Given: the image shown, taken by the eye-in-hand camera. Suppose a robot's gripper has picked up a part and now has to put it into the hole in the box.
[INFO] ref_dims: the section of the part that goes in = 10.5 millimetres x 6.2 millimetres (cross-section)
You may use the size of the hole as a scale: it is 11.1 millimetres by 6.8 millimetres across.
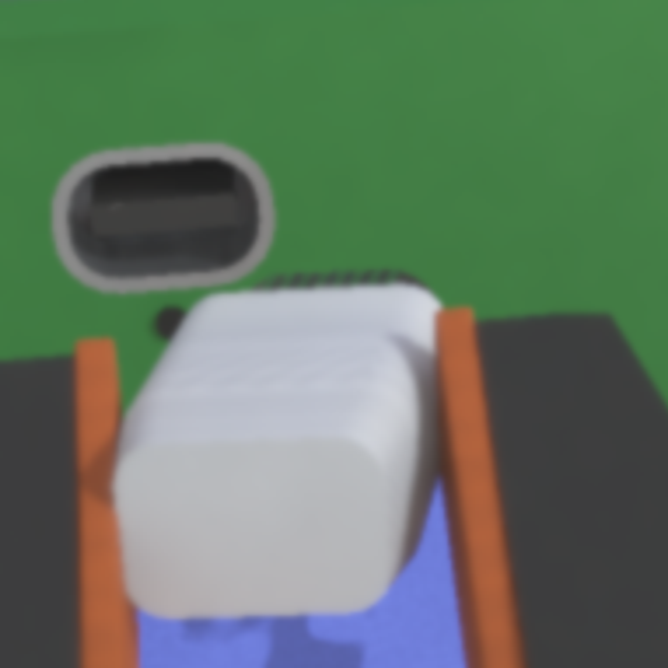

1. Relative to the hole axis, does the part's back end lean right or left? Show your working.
Tip at (340, 328)
30 mm back along its center line: (259, 511)
If it were straight, that would be at (368, 501)
The difference has a component of 108.8 px left
At about 23.22 px/mm, that's 108.8 / 23.22 = 4.7 mm
Its back end leans asin(4.7 / 30) = 9° that way, so its tip points right
=> Left
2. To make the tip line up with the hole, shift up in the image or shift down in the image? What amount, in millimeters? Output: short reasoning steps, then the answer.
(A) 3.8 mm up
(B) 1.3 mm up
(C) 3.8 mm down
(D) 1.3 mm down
Tip at (340, 328), hole at (163, 218)
Gap along the axis ≈ 20.7 mm
Pushed straight in, it lands at (325, 239)
Its miss has a component of 22.0 px down in the image
Scale that way ≈ 16.96 px/mm
Offset = 22.0 / 16.96 = 1.3 mm
=> B
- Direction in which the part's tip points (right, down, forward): [0.13, -0.25, 0.96]
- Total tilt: 9°
